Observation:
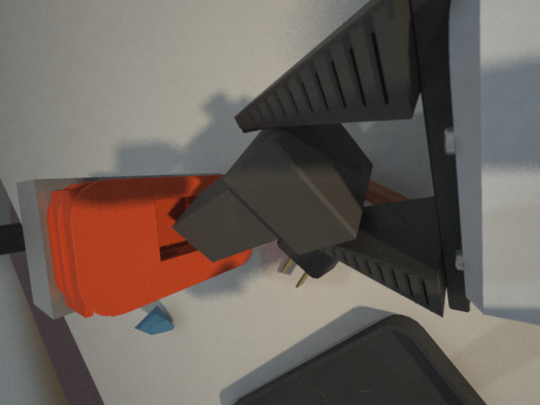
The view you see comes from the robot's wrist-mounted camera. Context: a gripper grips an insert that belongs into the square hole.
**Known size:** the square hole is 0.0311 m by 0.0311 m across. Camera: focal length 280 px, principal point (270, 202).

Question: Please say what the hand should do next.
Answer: Swing the insert's tail end 18 degrees down in the image and 12 degrees farther from the camera, pivoting on its leading end. Turn it 36 degrees clockwise, as seen from its tail end. Move the insert 5 mm closer to the camera. Then guide it straight in.
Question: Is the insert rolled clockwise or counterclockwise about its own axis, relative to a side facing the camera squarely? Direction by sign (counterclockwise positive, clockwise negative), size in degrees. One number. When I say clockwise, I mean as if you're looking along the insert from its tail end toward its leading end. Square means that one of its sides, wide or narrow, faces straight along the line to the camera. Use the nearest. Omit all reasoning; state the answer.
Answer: 21
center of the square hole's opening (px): (184, 225)
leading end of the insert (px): (207, 225)
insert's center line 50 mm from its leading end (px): (267, 192)
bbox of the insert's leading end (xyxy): [171, 191, 237, 262]
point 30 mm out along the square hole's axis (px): (222, 228)
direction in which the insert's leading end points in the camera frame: [-0.64, 0.33, 0.69]
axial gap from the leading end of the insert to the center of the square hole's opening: 13 mm
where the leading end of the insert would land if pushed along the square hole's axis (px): (191, 224)
